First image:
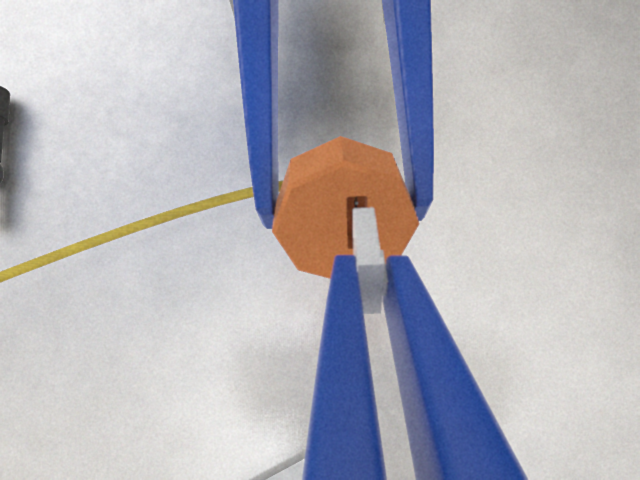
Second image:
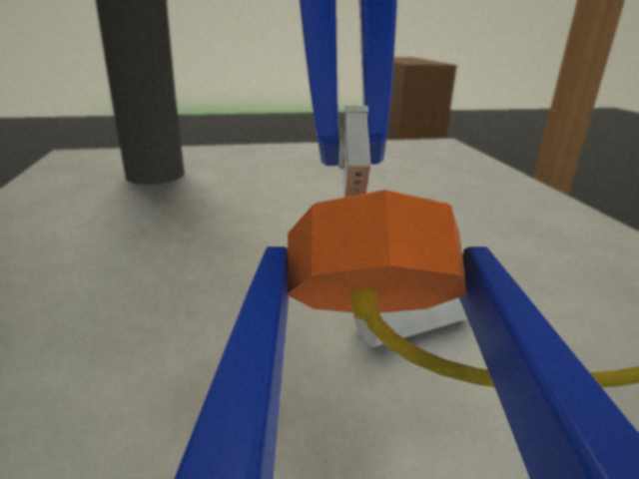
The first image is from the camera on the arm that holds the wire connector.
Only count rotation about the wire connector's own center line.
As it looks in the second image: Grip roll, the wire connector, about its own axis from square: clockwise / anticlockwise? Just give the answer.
Clockwise
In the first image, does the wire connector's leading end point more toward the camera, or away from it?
Away
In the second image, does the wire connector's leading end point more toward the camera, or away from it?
Toward
